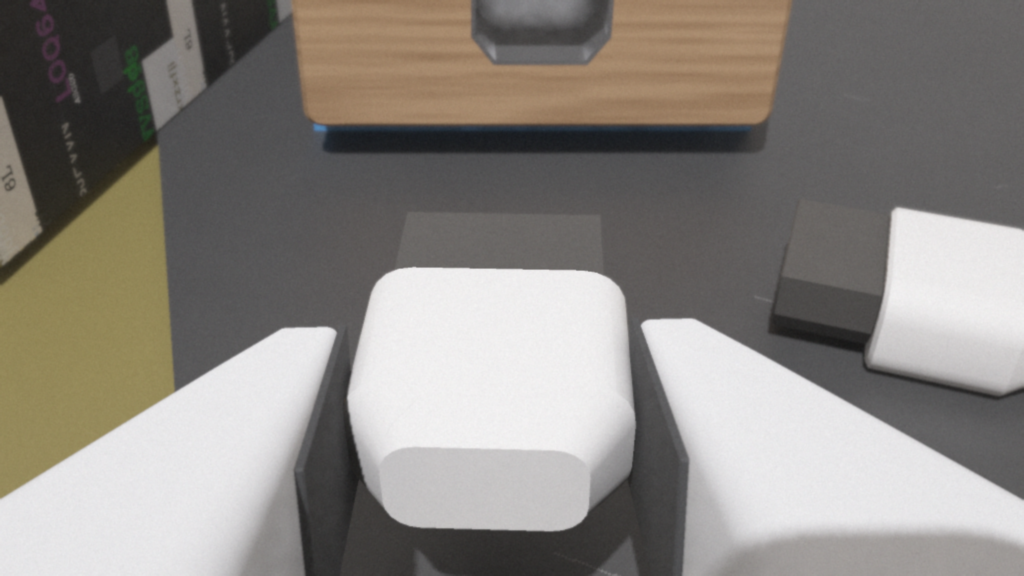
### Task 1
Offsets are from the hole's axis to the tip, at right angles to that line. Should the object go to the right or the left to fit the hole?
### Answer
It should go to the right.
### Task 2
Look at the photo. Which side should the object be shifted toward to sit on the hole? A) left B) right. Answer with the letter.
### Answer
B
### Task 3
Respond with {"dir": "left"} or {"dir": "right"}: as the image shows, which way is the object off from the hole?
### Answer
{"dir": "left"}
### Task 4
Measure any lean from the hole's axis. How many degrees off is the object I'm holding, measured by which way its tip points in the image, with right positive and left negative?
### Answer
4°
